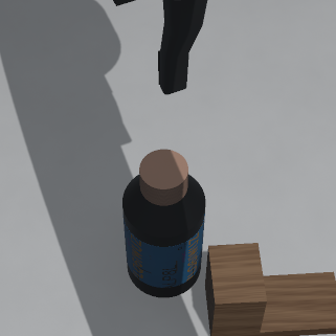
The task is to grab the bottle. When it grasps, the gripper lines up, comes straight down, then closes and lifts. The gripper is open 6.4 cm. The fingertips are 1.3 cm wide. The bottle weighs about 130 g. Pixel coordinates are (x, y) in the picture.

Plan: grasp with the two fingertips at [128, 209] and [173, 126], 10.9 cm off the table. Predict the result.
It's held firmly, and lifts cleanly.
